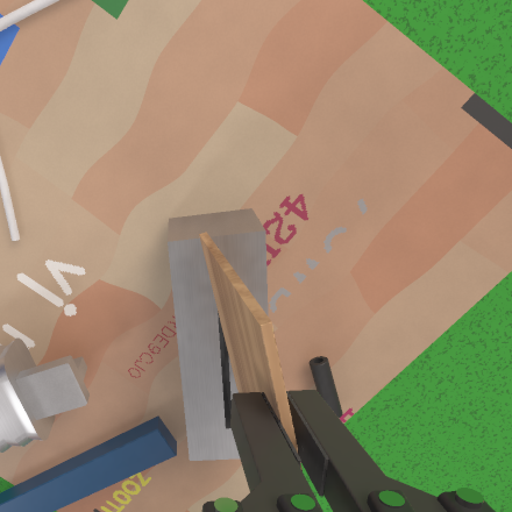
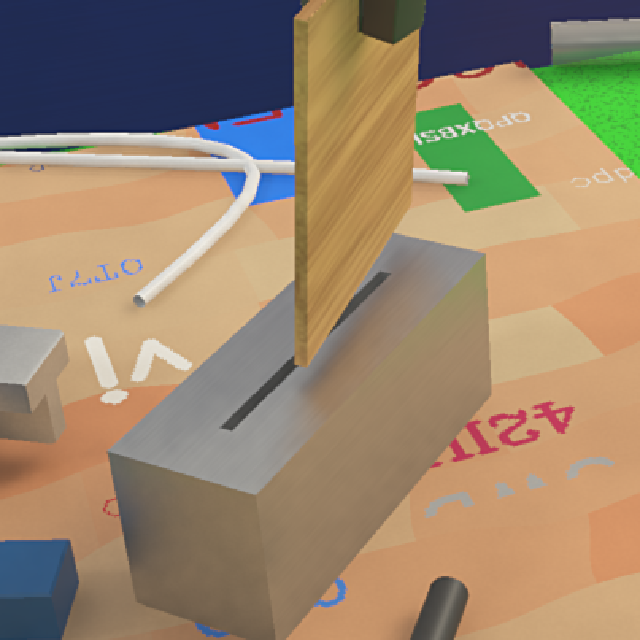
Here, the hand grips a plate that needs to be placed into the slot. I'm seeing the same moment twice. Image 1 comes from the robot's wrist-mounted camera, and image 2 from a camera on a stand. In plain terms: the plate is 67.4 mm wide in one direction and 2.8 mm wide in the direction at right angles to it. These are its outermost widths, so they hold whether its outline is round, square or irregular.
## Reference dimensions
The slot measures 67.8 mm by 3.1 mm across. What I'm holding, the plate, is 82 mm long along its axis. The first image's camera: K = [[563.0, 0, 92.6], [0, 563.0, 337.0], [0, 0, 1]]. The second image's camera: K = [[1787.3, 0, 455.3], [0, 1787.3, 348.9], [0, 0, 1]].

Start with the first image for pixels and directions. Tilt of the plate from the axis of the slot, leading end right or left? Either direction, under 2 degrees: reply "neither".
left
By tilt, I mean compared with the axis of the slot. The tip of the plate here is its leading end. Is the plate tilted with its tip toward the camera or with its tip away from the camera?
It's tilted 2.5° with its tip toward the camera.
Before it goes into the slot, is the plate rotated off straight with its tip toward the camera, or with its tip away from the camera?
It's rotated with its tip toward the camera.
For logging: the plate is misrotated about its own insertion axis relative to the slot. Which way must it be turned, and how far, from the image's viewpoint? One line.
clockwise 9.1 degrees
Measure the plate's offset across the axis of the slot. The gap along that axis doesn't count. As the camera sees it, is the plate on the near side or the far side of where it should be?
the near side
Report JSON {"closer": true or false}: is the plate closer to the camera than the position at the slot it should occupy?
{"closer": true}
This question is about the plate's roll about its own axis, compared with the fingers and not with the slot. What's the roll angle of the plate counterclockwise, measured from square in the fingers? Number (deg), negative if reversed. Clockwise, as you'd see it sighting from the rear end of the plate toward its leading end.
14.8
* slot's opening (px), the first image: [224, 358]
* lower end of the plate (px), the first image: [222, 315]
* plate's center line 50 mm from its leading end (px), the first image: [256, 378]
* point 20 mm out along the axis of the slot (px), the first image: [228, 381]
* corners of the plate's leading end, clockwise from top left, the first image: [198, 234], [206, 232], [243, 386], [236, 388]
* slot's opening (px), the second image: [310, 345]
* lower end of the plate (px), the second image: [356, 280]
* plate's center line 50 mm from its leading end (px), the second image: [361, 87]
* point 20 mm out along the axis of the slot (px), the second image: [302, 267]
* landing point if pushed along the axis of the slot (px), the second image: [358, 299]
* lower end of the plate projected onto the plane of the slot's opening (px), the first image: [221, 310]
